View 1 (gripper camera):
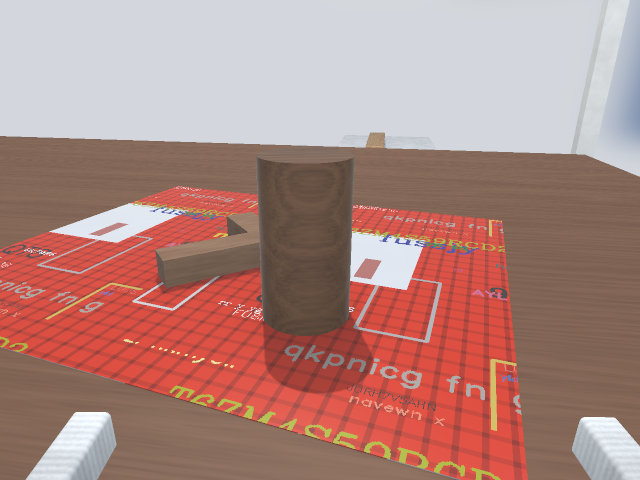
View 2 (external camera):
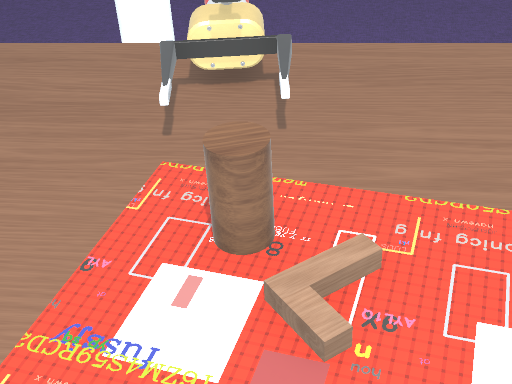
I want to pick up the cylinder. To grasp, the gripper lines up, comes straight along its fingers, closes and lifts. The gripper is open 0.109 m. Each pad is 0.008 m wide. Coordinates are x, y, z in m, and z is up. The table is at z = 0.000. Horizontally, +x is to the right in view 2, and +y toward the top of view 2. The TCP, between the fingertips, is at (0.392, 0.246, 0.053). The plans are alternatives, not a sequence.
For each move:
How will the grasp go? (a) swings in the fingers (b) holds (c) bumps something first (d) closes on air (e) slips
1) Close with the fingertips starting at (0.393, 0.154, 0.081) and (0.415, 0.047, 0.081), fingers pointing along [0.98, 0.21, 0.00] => b
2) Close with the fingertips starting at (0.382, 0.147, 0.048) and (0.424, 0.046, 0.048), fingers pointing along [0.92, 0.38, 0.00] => b
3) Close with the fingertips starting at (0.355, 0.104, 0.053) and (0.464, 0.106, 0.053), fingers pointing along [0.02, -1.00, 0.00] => b
